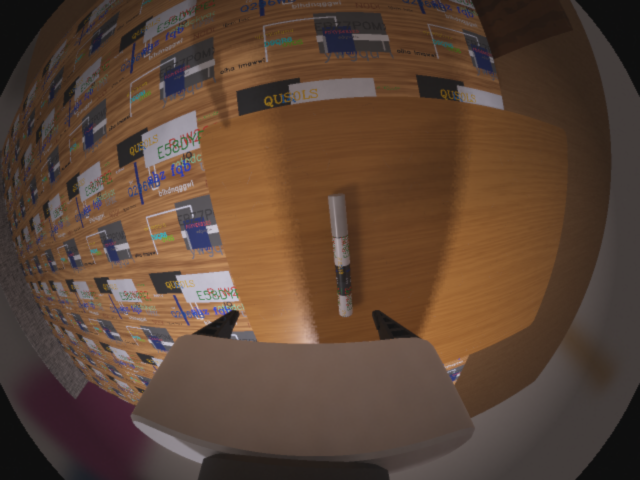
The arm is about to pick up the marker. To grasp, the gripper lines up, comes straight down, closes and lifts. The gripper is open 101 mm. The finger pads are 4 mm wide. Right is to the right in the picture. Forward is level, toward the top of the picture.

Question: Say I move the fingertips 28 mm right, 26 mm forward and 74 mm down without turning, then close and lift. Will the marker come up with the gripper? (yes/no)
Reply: no

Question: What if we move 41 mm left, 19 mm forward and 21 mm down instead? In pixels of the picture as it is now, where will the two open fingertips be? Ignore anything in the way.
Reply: [200, 276] and [317, 278]

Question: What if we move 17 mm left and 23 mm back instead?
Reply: [226, 331] and [347, 335]

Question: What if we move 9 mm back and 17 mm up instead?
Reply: [235, 335] and [375, 336]

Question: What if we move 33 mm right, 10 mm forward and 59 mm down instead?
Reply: [289, 266] and [392, 265]
